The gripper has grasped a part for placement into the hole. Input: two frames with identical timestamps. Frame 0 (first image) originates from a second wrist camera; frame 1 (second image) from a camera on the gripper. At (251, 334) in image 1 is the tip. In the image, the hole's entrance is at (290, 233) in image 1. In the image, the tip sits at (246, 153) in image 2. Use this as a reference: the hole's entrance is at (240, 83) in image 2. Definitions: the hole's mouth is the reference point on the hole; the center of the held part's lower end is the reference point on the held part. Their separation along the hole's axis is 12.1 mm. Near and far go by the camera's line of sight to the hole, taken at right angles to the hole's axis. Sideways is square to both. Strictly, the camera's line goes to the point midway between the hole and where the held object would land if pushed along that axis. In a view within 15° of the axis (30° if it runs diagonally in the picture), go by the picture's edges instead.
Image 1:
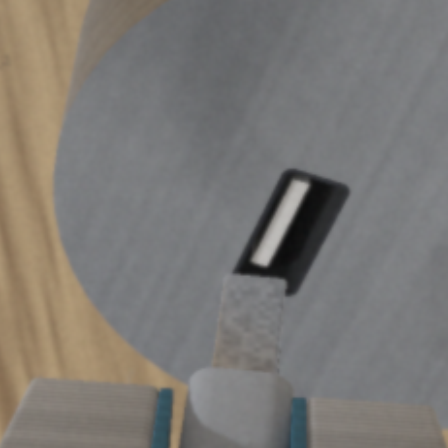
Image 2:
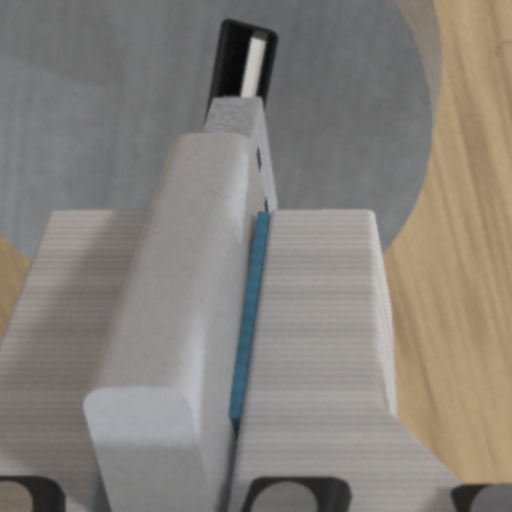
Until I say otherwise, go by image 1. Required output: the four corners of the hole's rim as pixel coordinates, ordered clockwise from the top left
(288, 170), (346, 188), (291, 293), (235, 277)
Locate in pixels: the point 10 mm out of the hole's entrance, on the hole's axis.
(285, 328)
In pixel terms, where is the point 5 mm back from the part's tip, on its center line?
(245, 385)
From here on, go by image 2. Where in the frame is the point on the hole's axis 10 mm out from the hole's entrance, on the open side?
(221, 130)
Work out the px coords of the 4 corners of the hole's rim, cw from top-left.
(225, 21), (275, 34), (254, 143), (207, 130)
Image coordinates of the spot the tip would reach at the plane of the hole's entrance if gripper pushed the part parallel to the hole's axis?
(267, 95)
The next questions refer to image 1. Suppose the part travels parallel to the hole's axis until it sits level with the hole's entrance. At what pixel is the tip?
(258, 219)
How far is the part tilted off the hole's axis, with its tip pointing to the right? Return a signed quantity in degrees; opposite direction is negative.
+2.2
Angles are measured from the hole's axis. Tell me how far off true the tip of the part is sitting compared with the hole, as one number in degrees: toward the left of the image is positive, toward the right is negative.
-2.2°
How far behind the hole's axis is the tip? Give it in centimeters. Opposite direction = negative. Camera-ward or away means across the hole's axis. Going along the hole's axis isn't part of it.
-0.14
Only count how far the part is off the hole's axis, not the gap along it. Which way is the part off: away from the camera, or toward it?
toward
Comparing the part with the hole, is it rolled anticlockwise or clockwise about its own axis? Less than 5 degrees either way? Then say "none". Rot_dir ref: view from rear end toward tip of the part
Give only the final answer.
Anticlockwise
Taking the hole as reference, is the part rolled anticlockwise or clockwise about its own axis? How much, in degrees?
Anticlockwise, 17.0 degrees
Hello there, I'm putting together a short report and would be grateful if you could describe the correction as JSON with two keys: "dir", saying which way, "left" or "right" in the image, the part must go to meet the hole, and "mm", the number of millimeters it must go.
{"dir": "right", "mm": 2.6}
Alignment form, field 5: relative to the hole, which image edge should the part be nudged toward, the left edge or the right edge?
Right edge
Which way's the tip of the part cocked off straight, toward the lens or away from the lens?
Away
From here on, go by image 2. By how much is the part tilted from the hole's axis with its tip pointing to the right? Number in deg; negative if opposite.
-3.0
